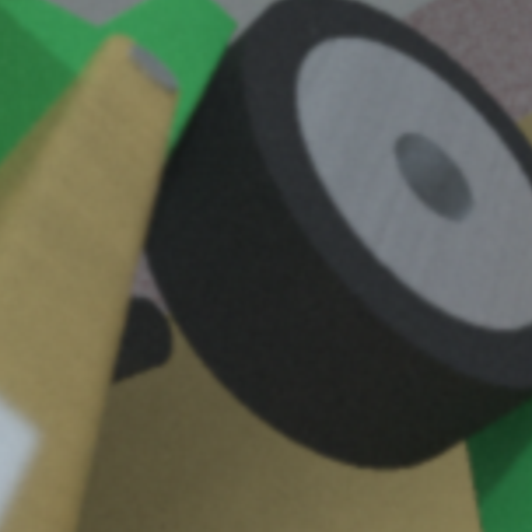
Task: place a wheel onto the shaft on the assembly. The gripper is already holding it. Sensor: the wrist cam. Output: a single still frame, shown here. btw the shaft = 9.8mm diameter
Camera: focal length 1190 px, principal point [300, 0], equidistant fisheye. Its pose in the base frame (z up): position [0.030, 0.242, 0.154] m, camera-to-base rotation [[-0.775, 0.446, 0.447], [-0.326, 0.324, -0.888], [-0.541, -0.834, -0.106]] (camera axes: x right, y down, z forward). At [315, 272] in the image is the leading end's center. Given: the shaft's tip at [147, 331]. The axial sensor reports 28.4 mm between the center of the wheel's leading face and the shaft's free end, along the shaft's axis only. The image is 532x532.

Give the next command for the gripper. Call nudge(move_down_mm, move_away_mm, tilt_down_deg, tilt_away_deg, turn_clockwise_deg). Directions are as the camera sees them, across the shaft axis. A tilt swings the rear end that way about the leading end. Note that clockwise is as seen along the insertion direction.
nudge(-1.3, 2.3, 13, 5, 0)

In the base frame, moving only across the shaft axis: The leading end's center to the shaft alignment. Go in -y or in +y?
-y

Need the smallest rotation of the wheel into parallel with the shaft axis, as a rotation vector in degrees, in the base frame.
[0, -14, 0]

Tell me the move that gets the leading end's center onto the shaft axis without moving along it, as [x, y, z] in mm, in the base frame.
[0.0, -2.6, 0.5]

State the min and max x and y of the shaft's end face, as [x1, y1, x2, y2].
[119, 295, 173, 367]

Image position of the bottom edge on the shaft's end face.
[161, 365]

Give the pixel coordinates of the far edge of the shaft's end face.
[169, 322]

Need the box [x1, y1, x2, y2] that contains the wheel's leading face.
[130, 95, 473, 473]

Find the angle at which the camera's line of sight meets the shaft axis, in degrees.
50°

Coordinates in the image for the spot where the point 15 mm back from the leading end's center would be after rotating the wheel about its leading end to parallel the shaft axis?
[424, 225]

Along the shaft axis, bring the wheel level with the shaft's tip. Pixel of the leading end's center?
[140, 345]

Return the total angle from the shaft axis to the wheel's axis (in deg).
14°
